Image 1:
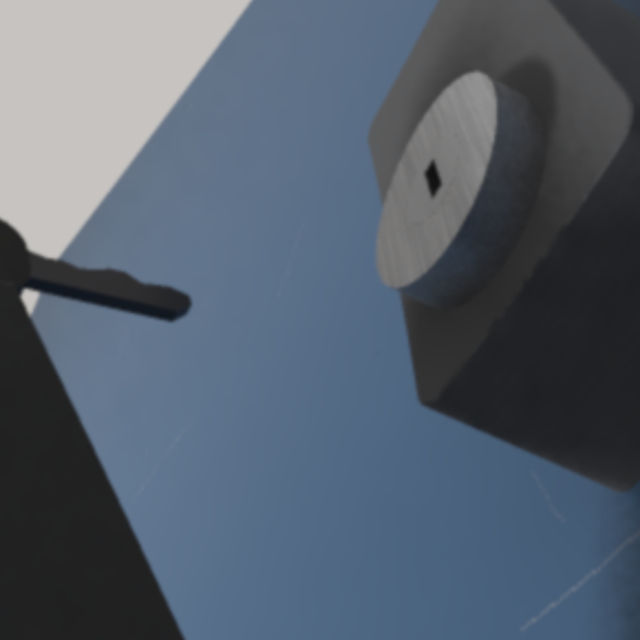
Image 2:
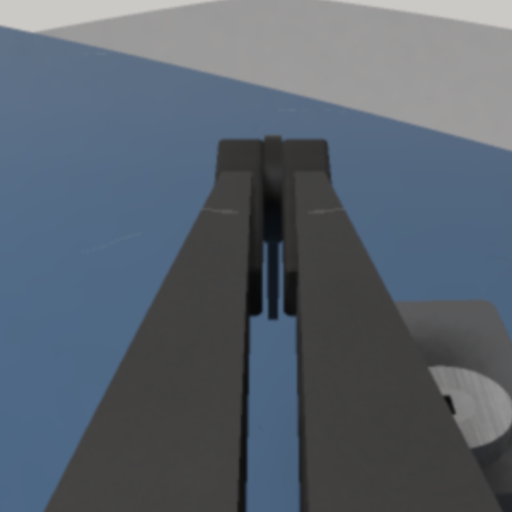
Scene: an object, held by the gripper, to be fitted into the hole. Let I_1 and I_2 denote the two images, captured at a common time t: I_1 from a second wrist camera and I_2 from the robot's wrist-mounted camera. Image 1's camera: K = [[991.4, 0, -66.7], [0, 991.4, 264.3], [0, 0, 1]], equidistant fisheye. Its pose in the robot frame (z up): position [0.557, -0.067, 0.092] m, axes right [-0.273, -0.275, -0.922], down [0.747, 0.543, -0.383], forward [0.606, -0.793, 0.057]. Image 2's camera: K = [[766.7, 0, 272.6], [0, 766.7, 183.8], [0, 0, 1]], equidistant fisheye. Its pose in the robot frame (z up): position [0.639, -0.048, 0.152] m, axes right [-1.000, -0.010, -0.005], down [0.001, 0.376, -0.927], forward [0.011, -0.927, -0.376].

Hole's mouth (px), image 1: x=433, y=178
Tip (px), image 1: x=187, y=305
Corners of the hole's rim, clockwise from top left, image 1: x=433, y=158, x=442, y=184, x=432, y=199, x=424, y=173
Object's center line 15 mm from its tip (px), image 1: x=99, y=284
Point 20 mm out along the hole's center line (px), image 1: x=300, y=115
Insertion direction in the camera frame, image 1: [0.92, 0.38, -0.06]
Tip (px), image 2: x=273, y=316
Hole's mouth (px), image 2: x=447, y=405
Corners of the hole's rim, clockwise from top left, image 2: x=439, y=395, x=450, y=395, x=456, y=414, x=445, y=415
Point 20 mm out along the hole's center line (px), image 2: x=458, y=331
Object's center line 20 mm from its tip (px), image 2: x=273, y=251
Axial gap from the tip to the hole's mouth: 18.7 mm
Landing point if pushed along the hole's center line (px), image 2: x=273, y=384
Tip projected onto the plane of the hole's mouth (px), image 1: x=293, y=350

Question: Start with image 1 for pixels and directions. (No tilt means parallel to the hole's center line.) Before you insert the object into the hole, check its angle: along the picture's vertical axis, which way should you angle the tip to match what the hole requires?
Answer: Down

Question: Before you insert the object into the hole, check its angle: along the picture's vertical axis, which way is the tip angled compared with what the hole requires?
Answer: Up

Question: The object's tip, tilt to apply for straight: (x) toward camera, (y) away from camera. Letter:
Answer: x

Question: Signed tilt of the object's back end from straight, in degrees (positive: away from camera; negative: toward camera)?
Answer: -15°

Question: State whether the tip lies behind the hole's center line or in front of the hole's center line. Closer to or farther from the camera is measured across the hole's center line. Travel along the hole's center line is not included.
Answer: Behind

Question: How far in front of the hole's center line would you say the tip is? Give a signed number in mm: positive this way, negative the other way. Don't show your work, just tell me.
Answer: -26.7
